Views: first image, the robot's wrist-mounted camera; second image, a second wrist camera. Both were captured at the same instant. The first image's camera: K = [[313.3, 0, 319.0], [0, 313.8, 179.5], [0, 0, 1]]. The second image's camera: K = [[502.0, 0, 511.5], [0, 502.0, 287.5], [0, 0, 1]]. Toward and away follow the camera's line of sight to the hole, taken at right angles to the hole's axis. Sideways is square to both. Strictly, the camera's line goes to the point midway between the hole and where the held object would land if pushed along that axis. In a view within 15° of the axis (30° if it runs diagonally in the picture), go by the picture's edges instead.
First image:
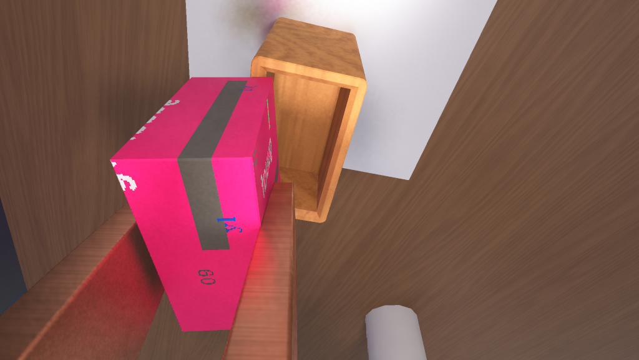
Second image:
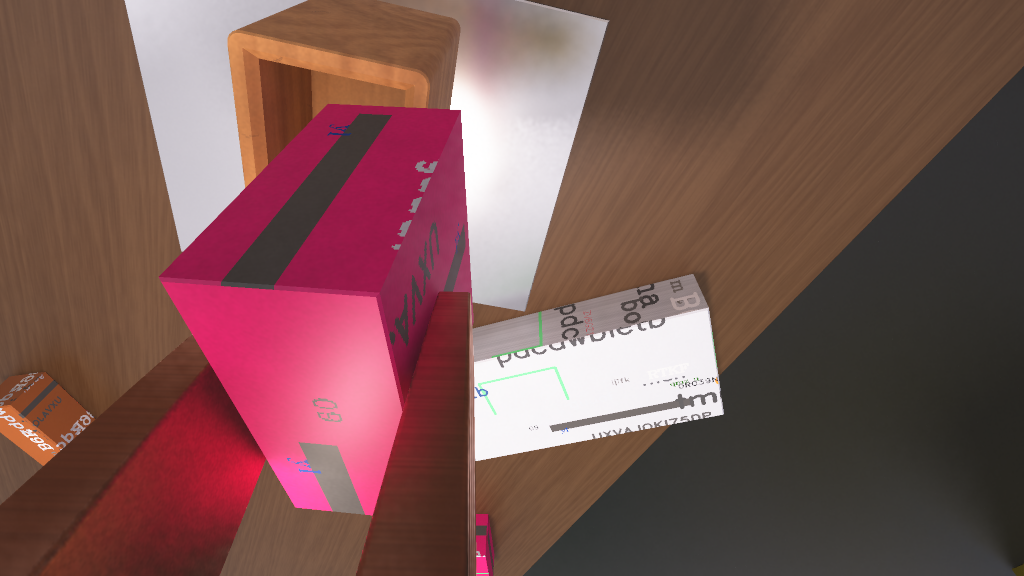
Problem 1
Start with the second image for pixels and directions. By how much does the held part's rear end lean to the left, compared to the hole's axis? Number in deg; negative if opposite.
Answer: 2
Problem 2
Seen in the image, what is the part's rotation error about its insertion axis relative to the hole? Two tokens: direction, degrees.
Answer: anticlockwise 11
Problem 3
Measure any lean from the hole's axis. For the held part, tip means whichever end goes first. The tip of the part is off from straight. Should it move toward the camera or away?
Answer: away
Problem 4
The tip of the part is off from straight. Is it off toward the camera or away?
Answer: toward
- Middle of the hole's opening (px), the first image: (295, 155)
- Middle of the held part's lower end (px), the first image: (243, 153)
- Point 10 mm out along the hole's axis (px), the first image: (292, 171)
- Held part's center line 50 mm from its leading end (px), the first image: (212, 253)
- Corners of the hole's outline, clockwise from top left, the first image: (265, 73), (351, 91), (316, 215), (252, 204)
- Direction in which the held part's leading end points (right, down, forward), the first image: [-0.05, -0.56, 0.83]
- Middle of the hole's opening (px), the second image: (331, 209)
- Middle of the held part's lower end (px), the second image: (412, 228)
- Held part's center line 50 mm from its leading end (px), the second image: (332, 412)
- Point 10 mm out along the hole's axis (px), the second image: (317, 231)
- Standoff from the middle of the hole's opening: 3 mm
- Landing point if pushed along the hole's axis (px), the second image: (414, 221)
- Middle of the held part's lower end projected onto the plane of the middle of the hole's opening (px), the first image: (245, 148)
